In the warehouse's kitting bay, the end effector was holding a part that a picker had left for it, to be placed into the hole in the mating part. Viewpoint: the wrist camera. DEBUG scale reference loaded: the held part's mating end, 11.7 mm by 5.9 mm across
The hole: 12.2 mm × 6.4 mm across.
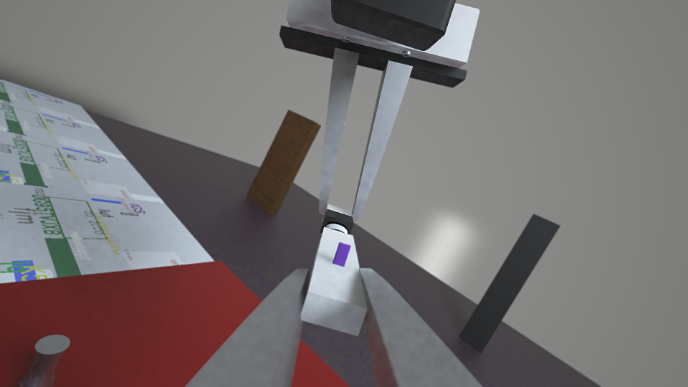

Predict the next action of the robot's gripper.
It's lined up and straight, so guide it straight in.
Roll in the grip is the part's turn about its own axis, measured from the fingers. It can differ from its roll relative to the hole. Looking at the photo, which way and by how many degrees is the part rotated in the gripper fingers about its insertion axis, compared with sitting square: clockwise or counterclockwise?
clockwise, 17.1°
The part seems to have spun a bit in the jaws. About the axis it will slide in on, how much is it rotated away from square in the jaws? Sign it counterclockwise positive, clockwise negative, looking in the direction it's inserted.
-17.1°
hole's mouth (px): (336, 228)
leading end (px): (336, 229)
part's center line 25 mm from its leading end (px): (336, 244)
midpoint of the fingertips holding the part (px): (334, 275)
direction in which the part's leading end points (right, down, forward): [-0.01, -0.15, 0.99]
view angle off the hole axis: 15.4°
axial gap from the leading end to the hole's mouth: 2.2 mm
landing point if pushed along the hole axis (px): (336, 228)
